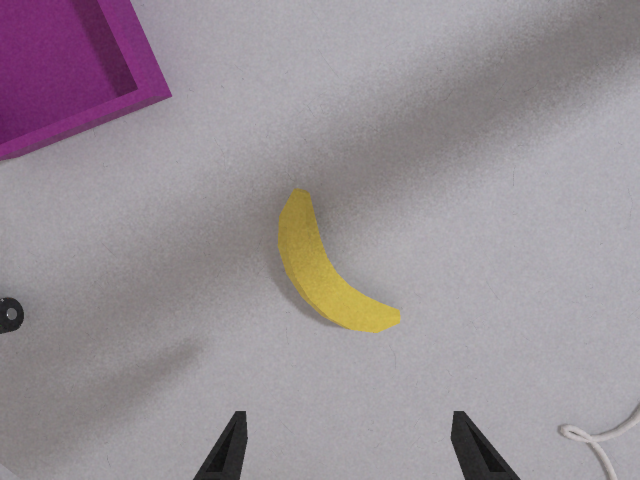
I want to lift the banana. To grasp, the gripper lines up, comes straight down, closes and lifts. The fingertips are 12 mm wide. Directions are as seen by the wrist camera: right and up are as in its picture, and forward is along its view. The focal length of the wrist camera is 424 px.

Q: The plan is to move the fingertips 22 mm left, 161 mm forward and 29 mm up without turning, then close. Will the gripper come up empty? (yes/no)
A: yes

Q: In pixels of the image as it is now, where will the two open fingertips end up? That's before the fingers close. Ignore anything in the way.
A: (254, 288) and (352, 288)
